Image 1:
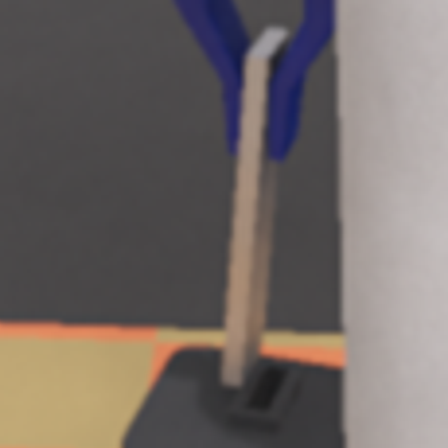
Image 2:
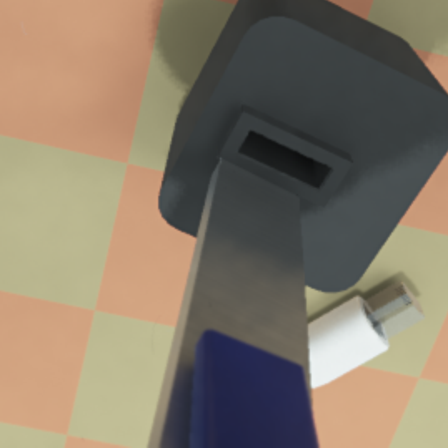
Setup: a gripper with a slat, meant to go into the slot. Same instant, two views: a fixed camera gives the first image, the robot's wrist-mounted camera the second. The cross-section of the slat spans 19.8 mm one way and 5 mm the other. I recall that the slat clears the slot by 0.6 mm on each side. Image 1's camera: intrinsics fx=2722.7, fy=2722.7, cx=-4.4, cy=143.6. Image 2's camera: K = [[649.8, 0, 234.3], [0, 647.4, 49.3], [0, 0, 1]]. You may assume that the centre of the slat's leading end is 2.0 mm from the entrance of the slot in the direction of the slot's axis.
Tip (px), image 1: [241, 368]
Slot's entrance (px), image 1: [267, 386]
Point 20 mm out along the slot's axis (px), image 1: [267, 319]
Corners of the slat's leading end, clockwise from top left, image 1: [242, 349], [261, 353], [240, 387], [221, 383]
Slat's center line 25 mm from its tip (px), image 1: [248, 281]
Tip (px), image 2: [255, 186]
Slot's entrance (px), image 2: [284, 160]
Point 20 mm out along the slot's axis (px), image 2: [291, 209]
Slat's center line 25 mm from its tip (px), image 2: [250, 244]
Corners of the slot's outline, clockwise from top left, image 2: [250, 130], [331, 168], [318, 190], [237, 152]
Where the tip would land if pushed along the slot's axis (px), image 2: [255, 181]
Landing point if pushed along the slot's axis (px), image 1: [241, 374]
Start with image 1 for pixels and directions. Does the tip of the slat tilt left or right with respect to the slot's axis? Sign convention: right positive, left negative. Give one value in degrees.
-4
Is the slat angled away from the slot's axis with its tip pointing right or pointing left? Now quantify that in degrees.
4 degrees left
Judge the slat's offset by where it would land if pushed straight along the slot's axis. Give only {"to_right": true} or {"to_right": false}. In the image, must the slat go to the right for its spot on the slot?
{"to_right": true}
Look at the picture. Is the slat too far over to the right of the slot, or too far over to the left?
left
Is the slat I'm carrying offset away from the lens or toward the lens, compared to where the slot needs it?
It's offset away from the lens.
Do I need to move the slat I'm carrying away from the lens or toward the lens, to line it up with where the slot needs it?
I need to move it toward the lens.
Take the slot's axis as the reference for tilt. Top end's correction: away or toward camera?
toward
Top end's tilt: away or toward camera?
away
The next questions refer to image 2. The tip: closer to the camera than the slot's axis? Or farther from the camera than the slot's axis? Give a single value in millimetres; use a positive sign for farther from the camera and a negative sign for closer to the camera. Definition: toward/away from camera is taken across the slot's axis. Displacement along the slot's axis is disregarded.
+4.7
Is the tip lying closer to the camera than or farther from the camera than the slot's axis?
Farther
